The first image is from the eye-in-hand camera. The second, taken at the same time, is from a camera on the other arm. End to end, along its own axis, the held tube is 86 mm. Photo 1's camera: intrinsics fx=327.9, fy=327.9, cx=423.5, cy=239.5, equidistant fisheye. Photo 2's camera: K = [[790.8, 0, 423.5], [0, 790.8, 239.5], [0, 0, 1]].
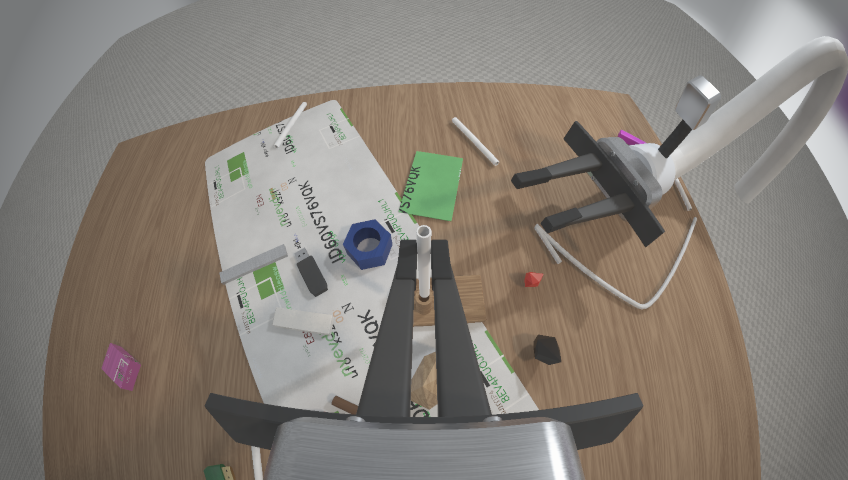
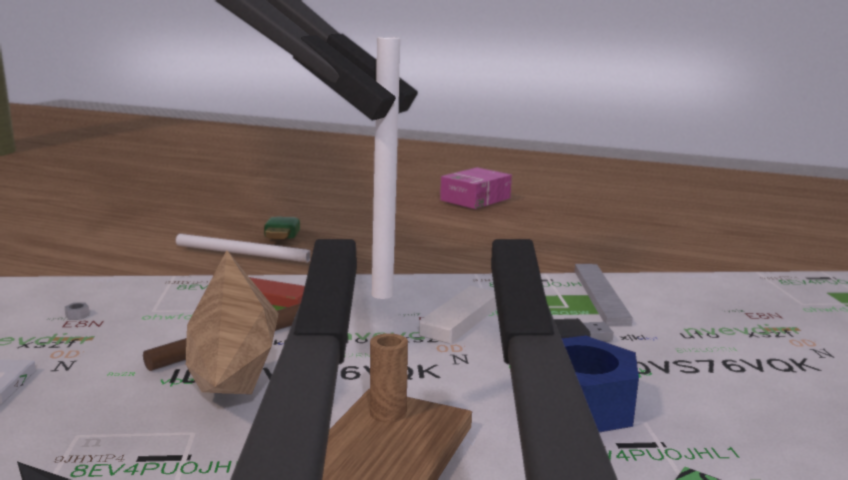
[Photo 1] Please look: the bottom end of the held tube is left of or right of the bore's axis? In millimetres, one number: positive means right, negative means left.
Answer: 0.3
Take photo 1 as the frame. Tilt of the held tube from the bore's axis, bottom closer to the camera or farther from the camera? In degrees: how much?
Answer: 1° closer
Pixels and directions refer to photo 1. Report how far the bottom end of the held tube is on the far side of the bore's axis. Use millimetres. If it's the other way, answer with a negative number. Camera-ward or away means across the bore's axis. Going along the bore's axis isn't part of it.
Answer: -2.7
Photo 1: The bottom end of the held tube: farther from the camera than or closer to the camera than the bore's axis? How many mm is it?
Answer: 2.7 mm closer
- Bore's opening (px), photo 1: [424, 296]
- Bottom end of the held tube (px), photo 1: [424, 292]
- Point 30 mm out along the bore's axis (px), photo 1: [424, 282]
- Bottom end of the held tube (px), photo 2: [382, 294]
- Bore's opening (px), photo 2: [389, 341]
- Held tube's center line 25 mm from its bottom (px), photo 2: [384, 225]
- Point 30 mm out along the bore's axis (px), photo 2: [390, 260]
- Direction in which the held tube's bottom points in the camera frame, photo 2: [-0.04, 0.95, 0.30]
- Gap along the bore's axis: 17.0 mm
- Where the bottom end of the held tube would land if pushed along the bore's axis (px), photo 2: [381, 340]
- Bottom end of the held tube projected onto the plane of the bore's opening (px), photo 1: [424, 300]
